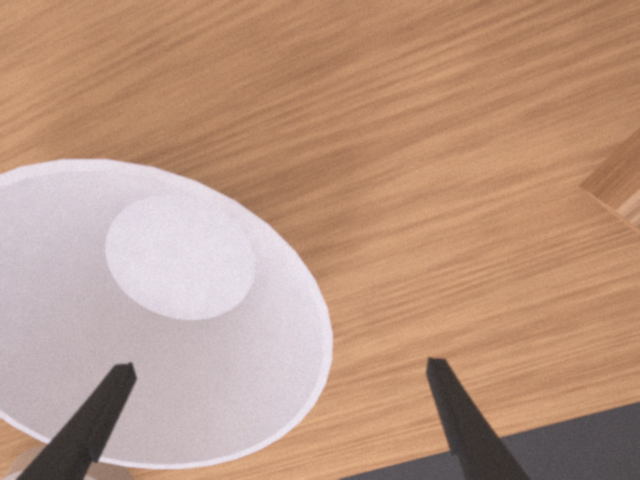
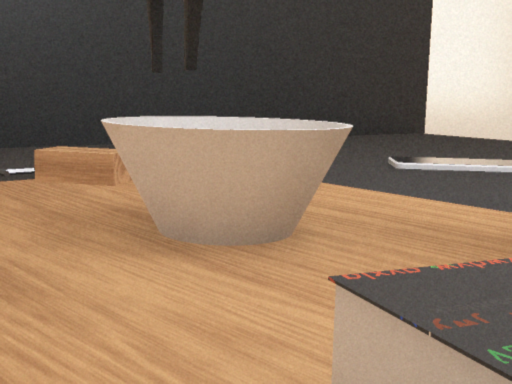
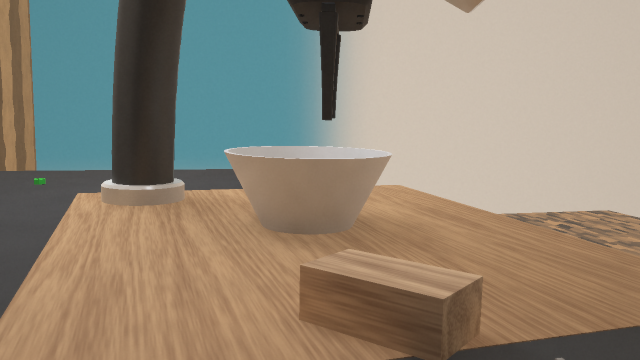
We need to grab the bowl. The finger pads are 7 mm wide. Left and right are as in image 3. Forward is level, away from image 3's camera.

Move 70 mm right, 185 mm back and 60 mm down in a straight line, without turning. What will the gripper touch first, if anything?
Nothing
